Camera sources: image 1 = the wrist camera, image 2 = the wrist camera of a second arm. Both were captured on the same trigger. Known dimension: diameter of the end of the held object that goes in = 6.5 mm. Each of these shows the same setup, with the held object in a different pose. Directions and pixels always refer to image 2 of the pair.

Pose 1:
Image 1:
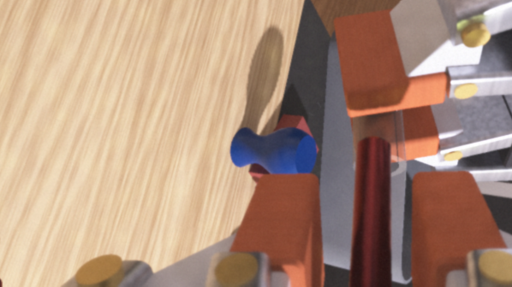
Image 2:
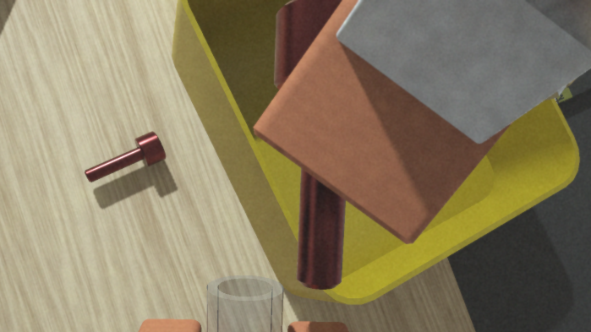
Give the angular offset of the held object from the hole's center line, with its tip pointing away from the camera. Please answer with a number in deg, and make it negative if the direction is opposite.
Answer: -3
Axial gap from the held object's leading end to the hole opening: 0.3 mm

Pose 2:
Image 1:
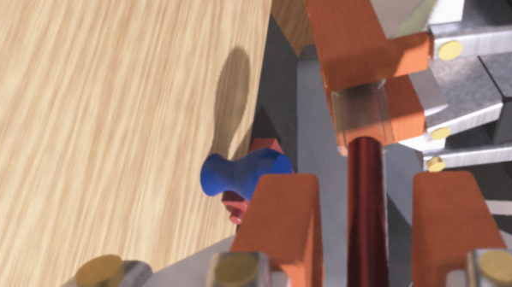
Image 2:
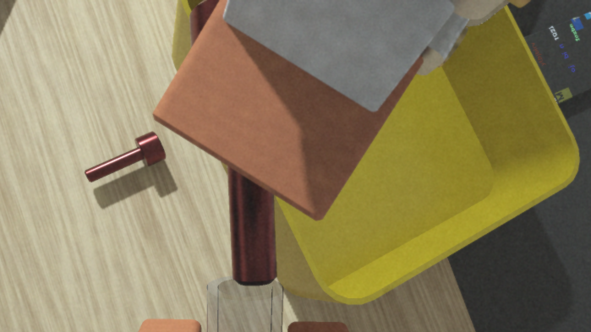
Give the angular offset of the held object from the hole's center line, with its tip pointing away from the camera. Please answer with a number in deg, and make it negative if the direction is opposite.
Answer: -6
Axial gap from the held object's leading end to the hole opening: 0.7 mm
